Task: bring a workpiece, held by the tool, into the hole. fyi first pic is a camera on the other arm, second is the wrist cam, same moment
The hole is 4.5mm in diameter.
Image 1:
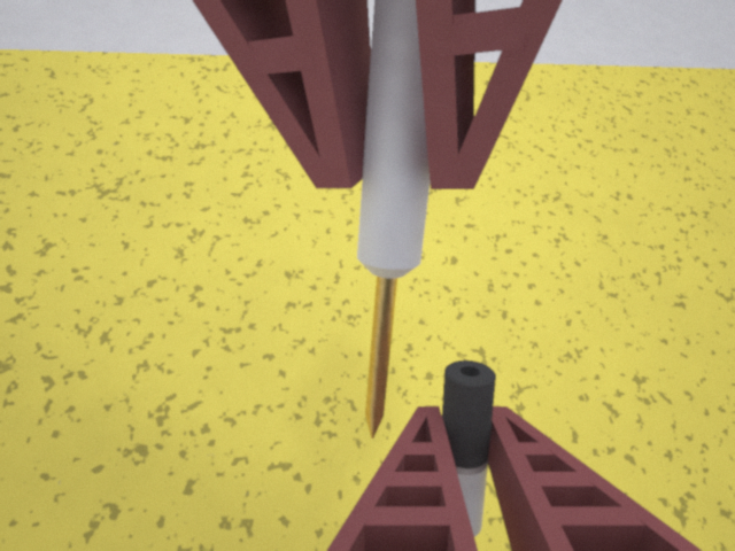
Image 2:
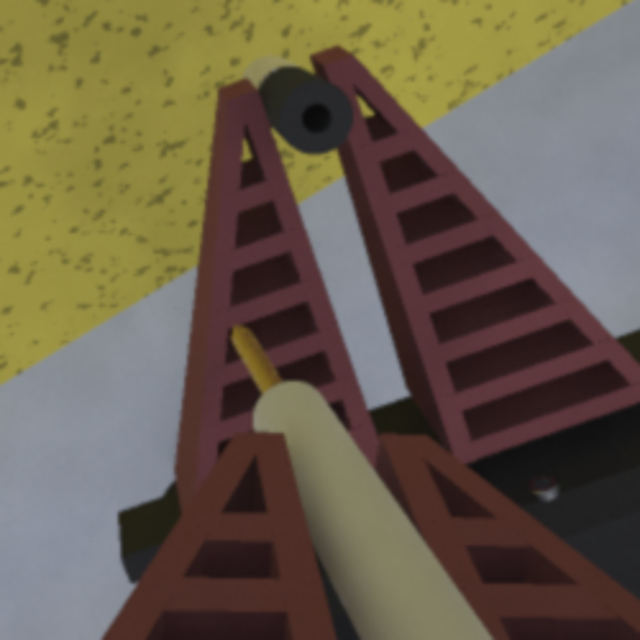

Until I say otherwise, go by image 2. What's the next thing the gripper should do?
Swing the workpiece's rear end 5 degrees to the left, pivoting on its tip. Move the workpiece 11.8 mm to the right and 31.3 mm toward the top of the picture. Then guide it straight in.
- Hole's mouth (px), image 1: [470, 371]
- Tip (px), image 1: [372, 437]
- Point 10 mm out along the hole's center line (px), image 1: [473, 329]
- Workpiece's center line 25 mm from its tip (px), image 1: [385, 298]
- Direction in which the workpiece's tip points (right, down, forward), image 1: [-0.08, 0.94, 0.33]
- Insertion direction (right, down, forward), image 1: [0.00, 0.95, 0.30]
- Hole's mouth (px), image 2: [316, 118]
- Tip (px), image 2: [235, 326]
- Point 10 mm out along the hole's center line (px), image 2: [332, 129]
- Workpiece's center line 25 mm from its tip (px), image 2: [277, 396]
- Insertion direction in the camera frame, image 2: [-0.04, -0.16, 0.99]
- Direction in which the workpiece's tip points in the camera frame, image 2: [-0.12, -0.16, 0.98]
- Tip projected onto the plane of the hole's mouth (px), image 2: [233, 321]
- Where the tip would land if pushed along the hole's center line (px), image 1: [372, 447]
